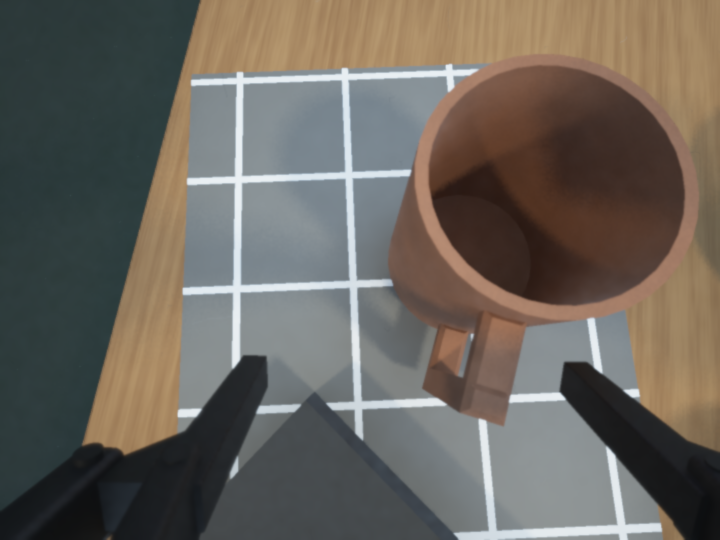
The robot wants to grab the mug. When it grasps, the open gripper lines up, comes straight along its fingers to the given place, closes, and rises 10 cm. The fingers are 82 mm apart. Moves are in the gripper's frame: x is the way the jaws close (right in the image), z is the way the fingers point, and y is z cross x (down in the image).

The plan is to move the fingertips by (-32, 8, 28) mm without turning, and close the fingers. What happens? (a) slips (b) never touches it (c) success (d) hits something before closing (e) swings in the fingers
d

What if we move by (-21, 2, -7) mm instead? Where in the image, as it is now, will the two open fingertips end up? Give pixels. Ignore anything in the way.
(182, 390) and (494, 396)

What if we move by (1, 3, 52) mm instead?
(299, 315) and (501, 319)
